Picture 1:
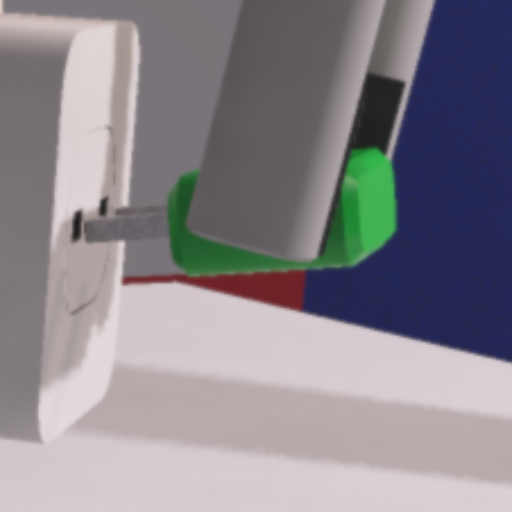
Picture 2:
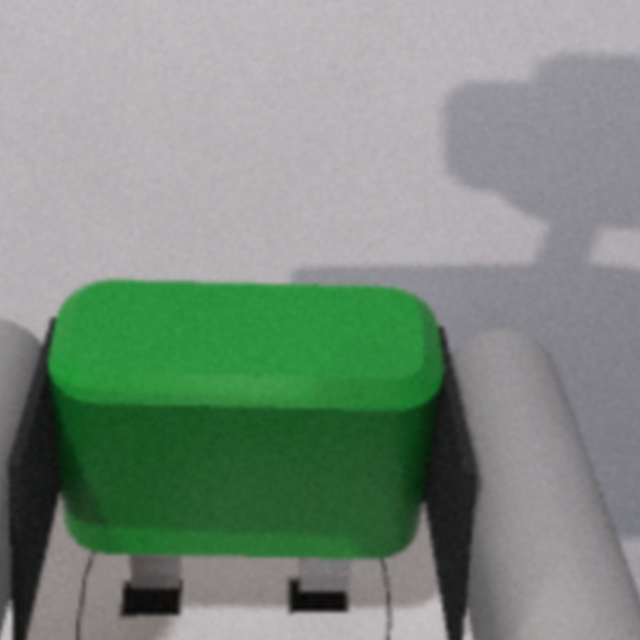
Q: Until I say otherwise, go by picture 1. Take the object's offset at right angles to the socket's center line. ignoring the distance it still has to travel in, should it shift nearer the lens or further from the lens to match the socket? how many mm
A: further from the lens, 1 mm

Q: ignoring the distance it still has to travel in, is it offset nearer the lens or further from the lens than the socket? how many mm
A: nearer the lens, 1 mm

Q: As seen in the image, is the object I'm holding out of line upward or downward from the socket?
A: downward

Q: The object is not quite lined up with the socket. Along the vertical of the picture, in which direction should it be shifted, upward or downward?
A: Upward

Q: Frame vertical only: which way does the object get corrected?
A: Toward the top

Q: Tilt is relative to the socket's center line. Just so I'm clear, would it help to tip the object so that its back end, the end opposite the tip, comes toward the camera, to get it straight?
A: No

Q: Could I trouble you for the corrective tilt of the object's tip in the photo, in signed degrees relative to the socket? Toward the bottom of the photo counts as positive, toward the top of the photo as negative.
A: -9°
